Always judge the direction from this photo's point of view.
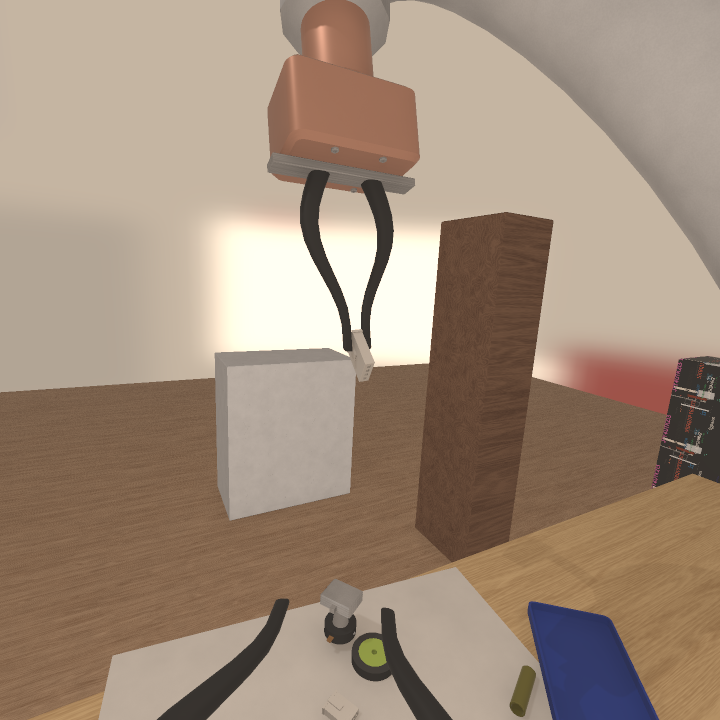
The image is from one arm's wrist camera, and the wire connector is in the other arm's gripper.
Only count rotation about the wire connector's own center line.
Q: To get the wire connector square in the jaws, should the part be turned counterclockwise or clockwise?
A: Clockwise

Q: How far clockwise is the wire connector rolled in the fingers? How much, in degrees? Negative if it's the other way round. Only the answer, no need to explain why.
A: -8
